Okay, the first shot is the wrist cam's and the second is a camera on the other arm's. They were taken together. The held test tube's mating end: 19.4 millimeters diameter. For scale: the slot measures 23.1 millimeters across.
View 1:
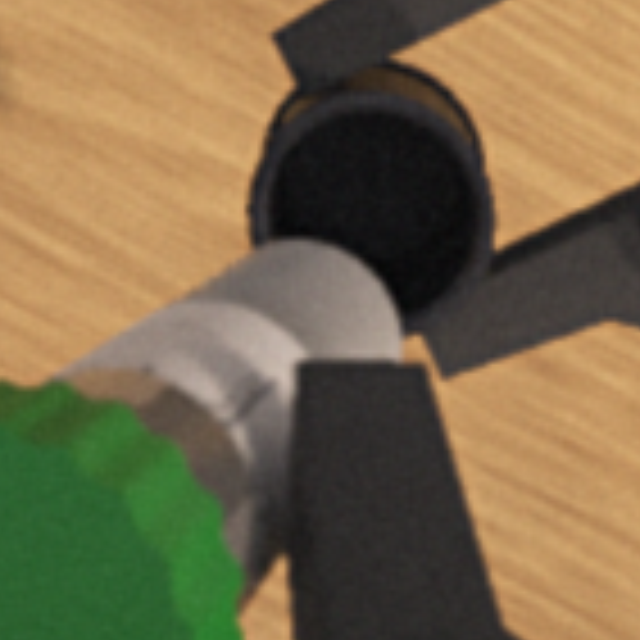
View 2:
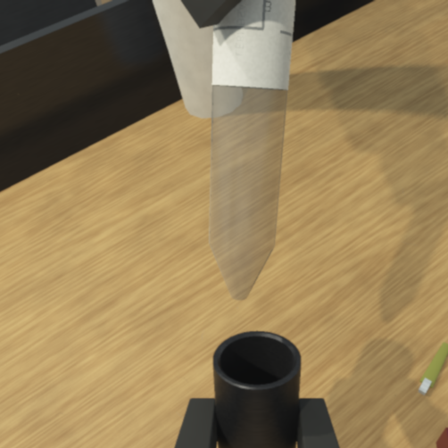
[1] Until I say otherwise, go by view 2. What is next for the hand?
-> Tilt the held test tube's tail end 4 deg to the left and 6 deg nearer to the camera, pivoting on its tip. Shift the held test tube 5 mm to the right and 8 mm nearer to the camera. Then push it straight in.
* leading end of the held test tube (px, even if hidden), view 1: (327, 316)
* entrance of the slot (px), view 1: (370, 216)
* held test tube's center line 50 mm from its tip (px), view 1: (232, 407)
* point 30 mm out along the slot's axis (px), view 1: (368, 251)
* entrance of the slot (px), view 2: (257, 356)
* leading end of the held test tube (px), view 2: (239, 296)
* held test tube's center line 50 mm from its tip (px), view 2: (248, 125)
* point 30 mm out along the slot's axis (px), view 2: (257, 271)
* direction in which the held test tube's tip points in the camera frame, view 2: [-0.06, 0.93, 0.37]
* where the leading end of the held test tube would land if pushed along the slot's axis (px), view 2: (240, 341)
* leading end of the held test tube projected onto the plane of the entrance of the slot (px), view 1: (331, 292)
